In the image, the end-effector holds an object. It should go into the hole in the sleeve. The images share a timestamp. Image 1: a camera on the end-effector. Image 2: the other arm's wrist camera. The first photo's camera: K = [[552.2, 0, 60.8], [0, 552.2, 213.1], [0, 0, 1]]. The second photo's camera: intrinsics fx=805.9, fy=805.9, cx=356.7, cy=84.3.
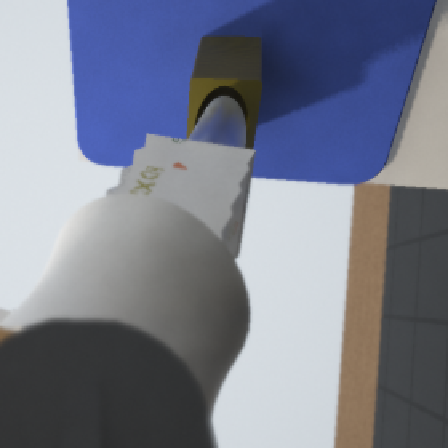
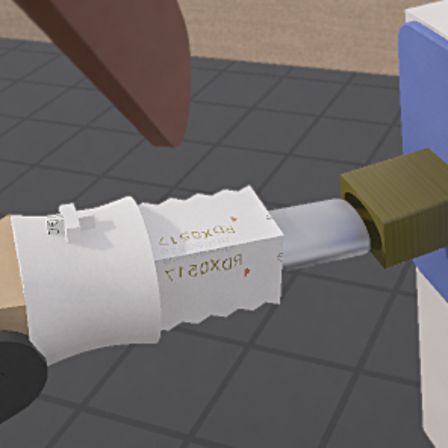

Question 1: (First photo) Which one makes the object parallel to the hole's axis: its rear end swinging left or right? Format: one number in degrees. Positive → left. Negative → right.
-9
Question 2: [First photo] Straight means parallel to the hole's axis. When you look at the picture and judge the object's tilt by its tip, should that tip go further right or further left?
The tip should go further left.
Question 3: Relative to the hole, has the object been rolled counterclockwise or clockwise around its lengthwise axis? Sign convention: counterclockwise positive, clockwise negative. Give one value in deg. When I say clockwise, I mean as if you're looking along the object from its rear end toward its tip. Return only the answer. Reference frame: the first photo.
-1
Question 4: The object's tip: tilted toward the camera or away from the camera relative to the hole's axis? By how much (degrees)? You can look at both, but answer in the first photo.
away, 1°
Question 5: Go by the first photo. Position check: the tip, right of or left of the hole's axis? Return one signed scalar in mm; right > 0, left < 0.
0.5
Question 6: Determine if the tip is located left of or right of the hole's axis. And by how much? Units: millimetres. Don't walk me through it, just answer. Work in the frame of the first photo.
right, 0.5 mm
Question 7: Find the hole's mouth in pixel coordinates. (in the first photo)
x=220, y=133
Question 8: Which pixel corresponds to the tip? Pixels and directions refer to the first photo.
x=221, y=139
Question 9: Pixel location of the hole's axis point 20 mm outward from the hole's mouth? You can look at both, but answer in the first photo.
x=215, y=175
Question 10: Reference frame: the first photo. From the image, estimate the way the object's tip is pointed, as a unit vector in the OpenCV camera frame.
[0.43, -0.55, 0.72]
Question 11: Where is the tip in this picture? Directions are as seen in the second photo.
x=352, y=225
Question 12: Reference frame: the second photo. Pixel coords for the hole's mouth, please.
x=362, y=220
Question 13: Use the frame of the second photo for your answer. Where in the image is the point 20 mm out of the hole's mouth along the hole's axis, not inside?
x=298, y=242
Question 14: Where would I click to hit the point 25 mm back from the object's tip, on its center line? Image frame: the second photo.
x=271, y=241
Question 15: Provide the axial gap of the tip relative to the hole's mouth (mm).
3.2 mm
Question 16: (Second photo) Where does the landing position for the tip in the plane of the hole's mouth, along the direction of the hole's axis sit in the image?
x=362, y=221
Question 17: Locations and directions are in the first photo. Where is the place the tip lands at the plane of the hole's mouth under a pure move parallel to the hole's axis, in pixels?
x=222, y=133
